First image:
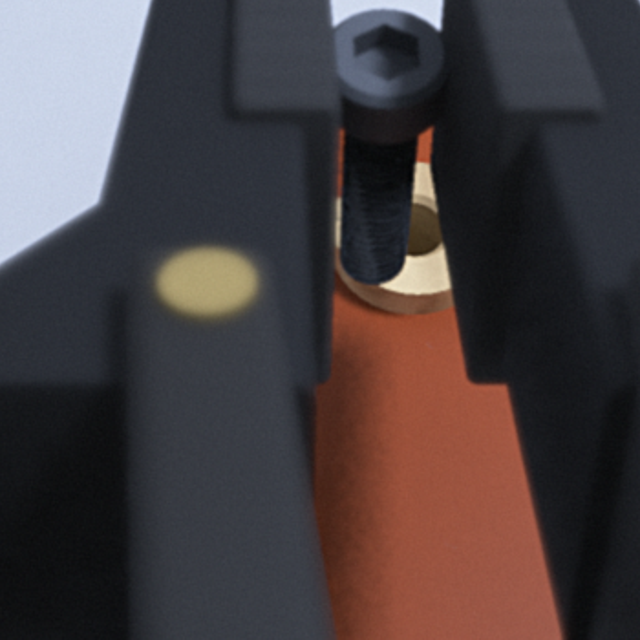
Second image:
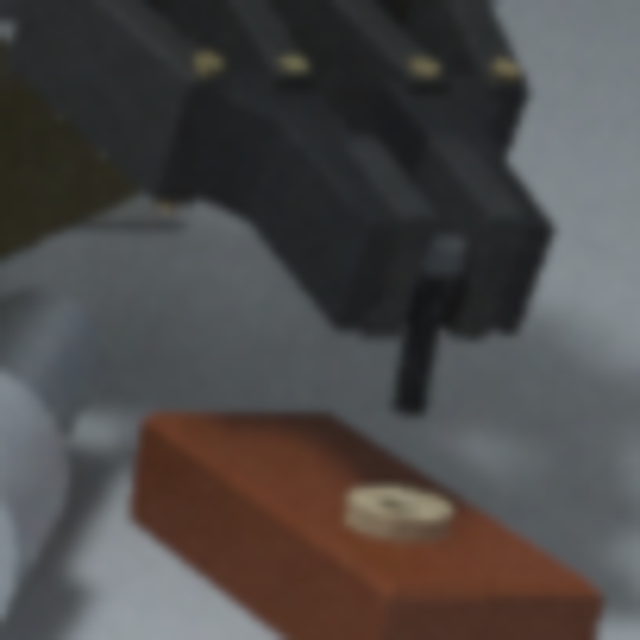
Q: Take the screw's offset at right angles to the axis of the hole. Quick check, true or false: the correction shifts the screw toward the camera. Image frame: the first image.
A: False
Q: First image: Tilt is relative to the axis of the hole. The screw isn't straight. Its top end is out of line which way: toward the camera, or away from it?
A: toward
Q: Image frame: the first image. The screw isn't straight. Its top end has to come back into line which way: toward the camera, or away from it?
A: away
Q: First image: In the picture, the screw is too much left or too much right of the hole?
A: Too much left
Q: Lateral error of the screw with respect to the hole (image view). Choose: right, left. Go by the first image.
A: Left
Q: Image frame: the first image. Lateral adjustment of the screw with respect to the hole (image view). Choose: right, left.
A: Right
